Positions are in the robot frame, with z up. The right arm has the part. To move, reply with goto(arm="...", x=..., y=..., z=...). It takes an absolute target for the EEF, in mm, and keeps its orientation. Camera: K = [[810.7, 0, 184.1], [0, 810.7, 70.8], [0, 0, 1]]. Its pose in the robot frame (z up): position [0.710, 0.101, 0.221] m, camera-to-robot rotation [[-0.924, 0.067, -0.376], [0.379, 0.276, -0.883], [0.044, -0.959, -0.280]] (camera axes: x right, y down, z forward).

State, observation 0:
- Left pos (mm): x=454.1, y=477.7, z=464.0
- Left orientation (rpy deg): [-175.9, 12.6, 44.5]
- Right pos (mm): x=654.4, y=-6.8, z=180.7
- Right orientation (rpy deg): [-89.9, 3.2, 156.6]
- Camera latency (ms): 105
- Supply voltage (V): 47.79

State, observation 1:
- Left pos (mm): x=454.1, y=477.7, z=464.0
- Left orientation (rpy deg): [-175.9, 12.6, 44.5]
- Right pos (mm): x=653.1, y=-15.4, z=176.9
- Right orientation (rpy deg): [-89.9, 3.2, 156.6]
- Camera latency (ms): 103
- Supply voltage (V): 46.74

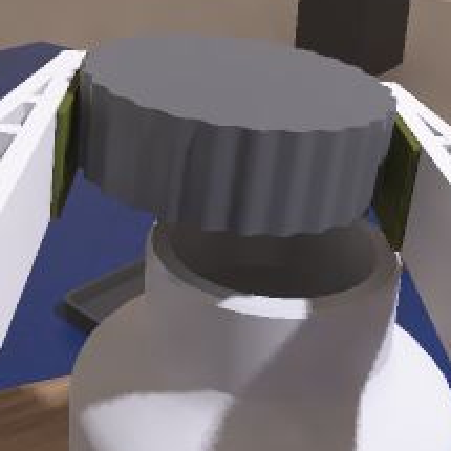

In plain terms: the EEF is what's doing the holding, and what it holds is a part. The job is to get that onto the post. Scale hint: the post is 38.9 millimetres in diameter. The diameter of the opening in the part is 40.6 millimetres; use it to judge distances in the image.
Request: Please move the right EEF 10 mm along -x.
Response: goto(arm="right", x=643.1, y=-15.4, z=176.9)
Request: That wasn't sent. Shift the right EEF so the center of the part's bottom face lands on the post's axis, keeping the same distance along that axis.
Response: goto(arm="right", x=646.4, y=-11.2, z=176.9)
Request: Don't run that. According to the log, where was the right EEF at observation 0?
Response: x=654.4, y=-6.8, z=180.7
